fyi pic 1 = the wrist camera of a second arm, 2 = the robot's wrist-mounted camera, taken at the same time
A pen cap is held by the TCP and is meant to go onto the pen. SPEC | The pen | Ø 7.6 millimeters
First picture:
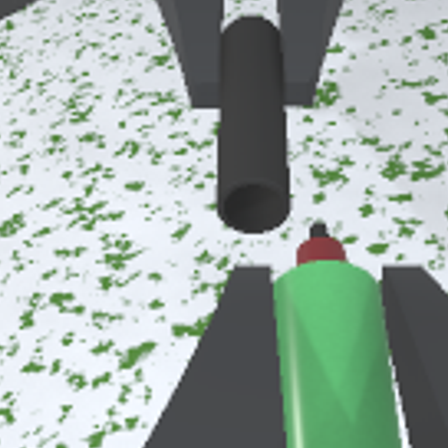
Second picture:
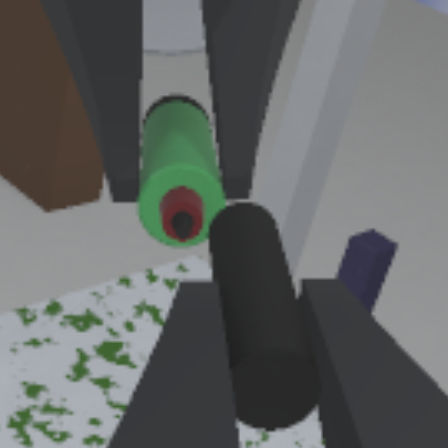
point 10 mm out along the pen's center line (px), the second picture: (184, 255)
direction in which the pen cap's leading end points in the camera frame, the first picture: [0.00, 0.70, -0.71]

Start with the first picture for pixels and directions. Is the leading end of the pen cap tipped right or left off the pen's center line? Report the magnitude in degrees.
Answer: 0°

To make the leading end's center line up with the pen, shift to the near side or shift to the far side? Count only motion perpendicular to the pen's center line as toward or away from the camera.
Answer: far side
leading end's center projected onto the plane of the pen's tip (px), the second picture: (241, 226)

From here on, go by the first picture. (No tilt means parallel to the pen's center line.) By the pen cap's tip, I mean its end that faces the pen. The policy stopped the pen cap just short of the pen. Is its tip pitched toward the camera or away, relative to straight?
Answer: Its tip is pitched toward the camera.
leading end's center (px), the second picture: (242, 233)
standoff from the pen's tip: 3.2 mm
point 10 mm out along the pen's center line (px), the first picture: (314, 179)
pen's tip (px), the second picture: (183, 232)
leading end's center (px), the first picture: (253, 208)
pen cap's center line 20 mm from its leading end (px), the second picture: (254, 292)
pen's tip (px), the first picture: (318, 227)
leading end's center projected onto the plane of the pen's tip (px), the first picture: (253, 224)
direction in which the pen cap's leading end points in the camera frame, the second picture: [-0.04, -0.43, 0.90]
